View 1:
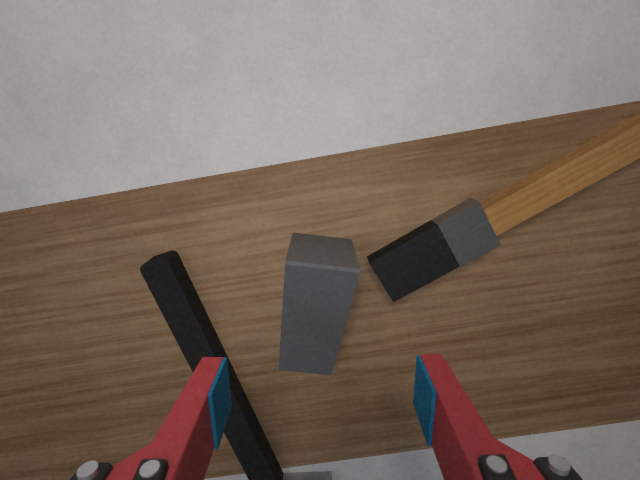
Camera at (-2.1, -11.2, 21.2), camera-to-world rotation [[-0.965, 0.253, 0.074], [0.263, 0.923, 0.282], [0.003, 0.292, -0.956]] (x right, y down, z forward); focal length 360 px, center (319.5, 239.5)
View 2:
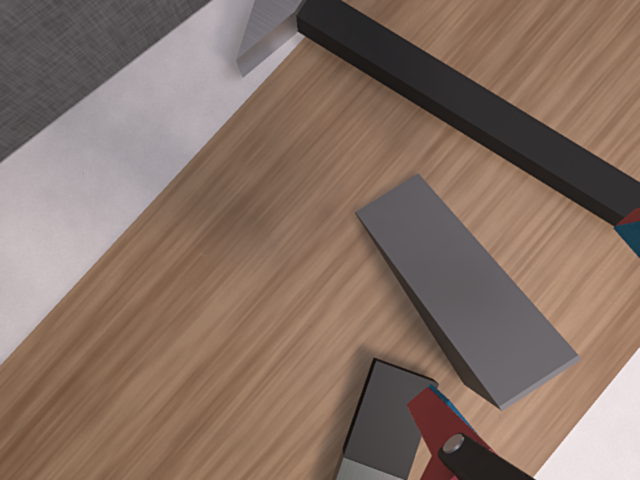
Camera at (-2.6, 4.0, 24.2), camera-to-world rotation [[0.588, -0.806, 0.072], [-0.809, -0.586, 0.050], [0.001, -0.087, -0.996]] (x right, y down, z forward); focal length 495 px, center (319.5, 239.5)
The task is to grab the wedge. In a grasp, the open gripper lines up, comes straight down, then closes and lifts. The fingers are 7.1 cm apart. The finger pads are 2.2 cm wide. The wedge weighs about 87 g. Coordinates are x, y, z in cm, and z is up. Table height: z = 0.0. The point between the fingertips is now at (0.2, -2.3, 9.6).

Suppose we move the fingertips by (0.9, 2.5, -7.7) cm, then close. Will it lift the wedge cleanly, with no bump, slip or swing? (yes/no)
yes
